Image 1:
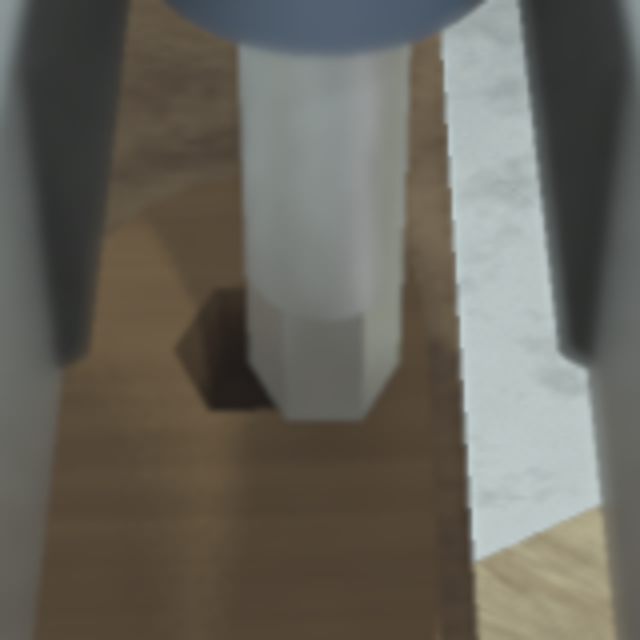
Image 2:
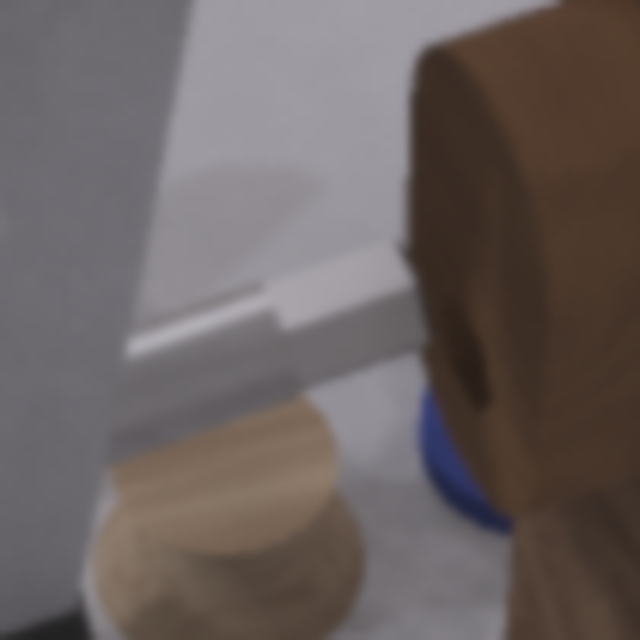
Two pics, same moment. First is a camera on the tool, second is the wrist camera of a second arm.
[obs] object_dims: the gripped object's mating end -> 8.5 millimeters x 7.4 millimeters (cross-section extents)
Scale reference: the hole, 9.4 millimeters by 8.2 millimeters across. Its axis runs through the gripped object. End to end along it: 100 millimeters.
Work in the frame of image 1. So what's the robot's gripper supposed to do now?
Swing the gripped object's back end 3 deg to the left and 4 deg toward the viewer, pivoting on its tip. Move the gripped object 4 mm to the left and 3 mm away from the viewer. Then slide it straight in.
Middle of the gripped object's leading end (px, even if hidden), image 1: [324, 367]
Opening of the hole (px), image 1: [251, 347]
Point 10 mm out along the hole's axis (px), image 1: [238, 248]
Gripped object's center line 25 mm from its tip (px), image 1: [324, 61]
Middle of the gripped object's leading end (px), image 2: [412, 292]
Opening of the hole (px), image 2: [465, 353]
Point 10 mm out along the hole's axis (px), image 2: [332, 399]
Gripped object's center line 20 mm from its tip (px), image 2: [141, 389]
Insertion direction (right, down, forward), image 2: [0.93, -0.34, 0.11]
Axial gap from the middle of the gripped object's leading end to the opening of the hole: 2 mm
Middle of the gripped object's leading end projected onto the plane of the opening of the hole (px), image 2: [440, 282]
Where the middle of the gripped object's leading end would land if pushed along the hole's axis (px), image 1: [325, 386]

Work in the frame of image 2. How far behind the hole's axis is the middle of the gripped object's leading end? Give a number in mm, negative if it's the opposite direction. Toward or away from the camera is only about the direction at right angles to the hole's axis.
0
